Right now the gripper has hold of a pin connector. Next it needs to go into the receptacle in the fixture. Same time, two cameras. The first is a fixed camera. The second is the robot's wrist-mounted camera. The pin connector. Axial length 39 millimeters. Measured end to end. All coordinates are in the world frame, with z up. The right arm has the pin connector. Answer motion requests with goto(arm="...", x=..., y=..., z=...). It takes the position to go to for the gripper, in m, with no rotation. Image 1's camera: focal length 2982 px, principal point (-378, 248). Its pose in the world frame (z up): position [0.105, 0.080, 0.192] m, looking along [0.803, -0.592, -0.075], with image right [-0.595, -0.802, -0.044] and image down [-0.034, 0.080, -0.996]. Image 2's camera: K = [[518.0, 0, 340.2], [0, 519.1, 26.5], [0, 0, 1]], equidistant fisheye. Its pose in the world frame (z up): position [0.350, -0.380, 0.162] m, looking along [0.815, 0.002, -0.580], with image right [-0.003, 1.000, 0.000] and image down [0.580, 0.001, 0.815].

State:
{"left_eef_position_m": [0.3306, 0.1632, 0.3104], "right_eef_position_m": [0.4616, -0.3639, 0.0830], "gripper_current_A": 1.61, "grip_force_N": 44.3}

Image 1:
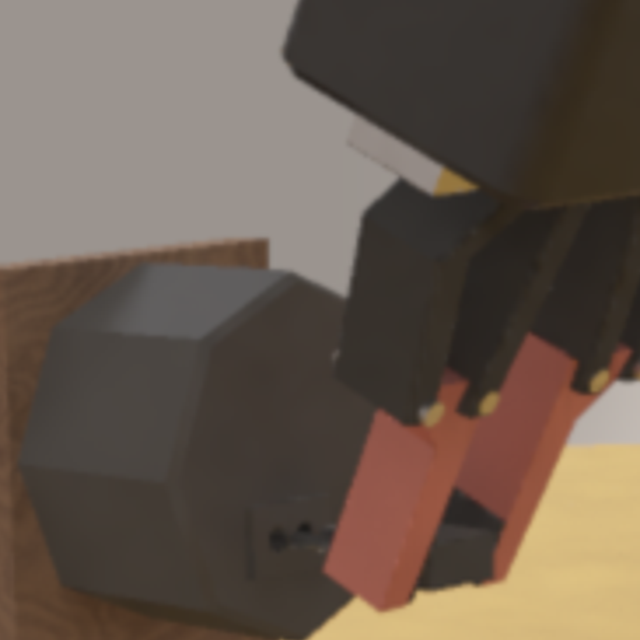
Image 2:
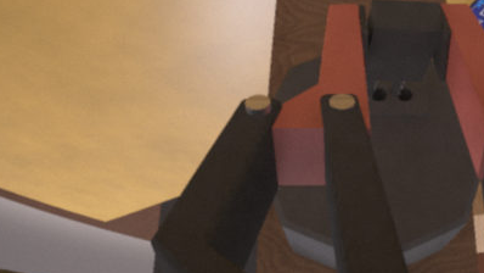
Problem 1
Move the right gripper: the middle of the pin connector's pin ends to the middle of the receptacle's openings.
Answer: goto(arm="right", x=0.4634, y=-0.3607, z=0.0831)
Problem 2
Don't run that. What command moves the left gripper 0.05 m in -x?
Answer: goto(arm="left", x=0.2806, y=0.1632, z=0.3104)
